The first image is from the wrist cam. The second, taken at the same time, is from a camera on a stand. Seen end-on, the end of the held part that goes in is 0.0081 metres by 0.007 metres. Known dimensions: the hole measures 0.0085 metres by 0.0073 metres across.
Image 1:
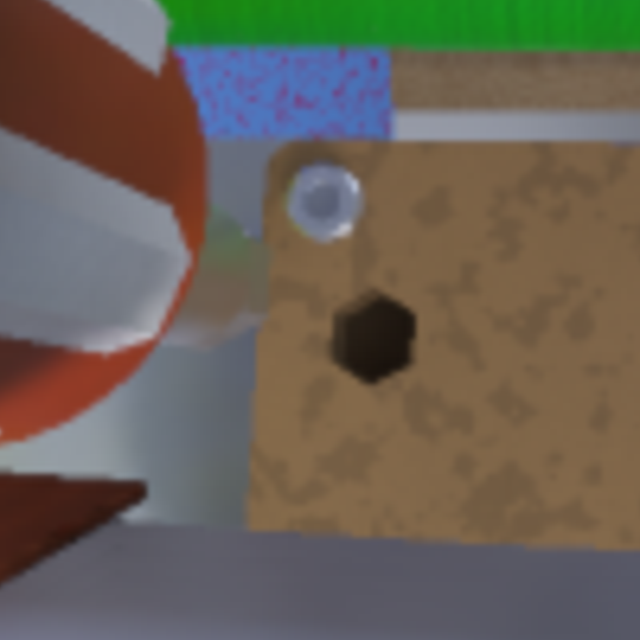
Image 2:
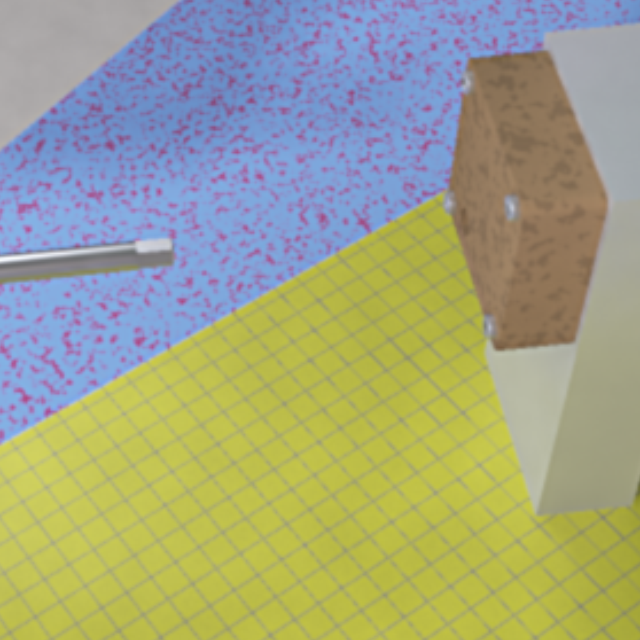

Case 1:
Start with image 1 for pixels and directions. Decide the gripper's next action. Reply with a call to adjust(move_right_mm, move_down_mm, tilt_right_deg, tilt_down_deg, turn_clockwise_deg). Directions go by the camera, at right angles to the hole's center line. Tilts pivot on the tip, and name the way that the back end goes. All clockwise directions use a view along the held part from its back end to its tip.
adjust(0.0, 0.0, 0, 0, 0)

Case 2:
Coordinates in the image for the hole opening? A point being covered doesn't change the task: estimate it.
(372, 337)

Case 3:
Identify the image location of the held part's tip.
(212, 281)

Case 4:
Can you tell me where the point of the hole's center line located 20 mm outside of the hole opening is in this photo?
(343, 327)

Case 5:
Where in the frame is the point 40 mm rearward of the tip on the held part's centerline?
(52, 224)

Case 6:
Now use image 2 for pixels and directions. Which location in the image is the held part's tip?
(173, 251)

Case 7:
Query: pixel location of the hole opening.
(464, 221)

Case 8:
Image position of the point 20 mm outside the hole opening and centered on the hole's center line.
(392, 229)

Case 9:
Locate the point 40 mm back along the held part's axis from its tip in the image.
(25, 266)

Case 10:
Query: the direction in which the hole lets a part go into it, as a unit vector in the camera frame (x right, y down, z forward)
[0.99, -0.10, 0.04]

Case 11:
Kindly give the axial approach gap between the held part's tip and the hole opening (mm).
79.6 mm

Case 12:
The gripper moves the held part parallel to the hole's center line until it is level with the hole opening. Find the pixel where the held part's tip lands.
(464, 221)

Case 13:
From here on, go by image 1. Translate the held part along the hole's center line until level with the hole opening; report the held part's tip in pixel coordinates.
(372, 337)
